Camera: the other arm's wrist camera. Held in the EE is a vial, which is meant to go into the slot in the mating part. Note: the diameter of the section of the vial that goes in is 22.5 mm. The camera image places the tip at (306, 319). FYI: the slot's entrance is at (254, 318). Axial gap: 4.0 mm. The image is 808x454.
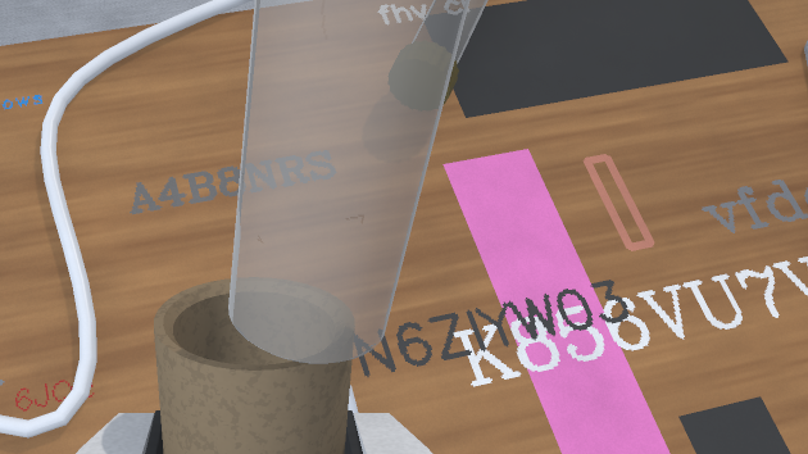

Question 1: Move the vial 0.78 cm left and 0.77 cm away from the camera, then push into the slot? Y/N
No. Swing the vial's rear end 6° left and 7° away from the camera, pivoting on its tip. Then make that move, and push it straight in.
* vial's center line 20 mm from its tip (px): (328, 190)
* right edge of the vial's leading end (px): (375, 326)
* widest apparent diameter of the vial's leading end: 141 px
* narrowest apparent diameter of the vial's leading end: 80 px
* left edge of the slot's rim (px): (173, 316)
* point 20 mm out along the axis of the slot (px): (254, 192)
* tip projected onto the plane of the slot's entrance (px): (305, 343)
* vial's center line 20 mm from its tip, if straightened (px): (312, 181)
